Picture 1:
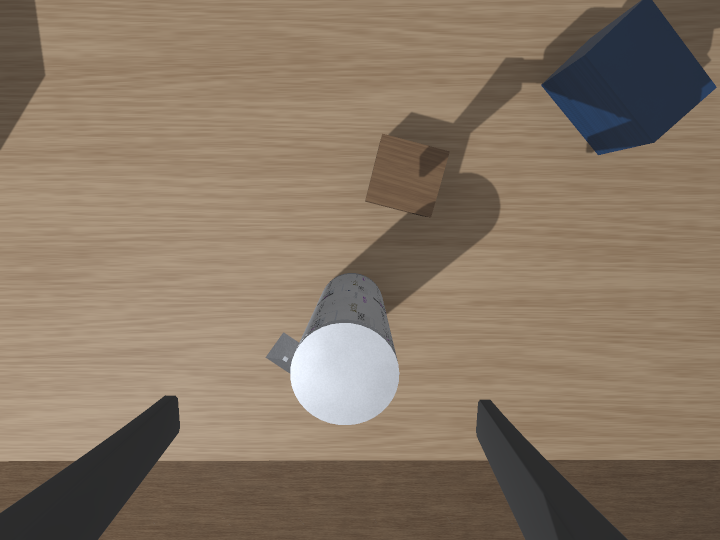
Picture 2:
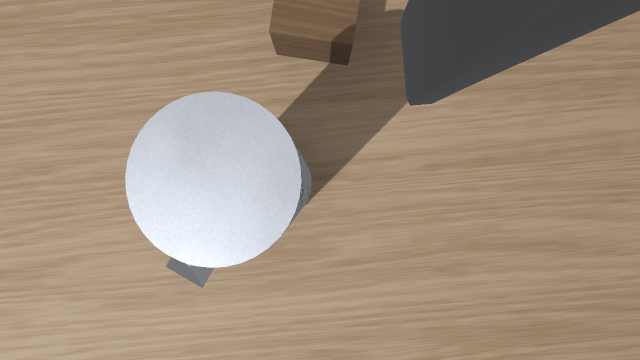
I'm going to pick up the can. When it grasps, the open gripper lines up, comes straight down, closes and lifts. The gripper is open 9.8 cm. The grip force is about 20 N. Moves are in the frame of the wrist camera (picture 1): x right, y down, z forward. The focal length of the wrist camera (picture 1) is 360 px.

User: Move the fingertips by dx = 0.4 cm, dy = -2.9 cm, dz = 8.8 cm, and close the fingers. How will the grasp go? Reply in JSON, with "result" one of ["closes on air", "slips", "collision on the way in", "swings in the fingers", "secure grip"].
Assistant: {"result": "slips"}

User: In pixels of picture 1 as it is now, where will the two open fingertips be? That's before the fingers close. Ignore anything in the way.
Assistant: (262, 301) and (433, 303)

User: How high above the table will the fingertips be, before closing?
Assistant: 9.8 cm

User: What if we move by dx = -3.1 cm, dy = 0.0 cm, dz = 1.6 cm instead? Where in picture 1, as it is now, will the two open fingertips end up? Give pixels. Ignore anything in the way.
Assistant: (117, 395) and (380, 399)

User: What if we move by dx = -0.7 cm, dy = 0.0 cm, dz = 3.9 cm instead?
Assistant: (207, 377) and (431, 380)
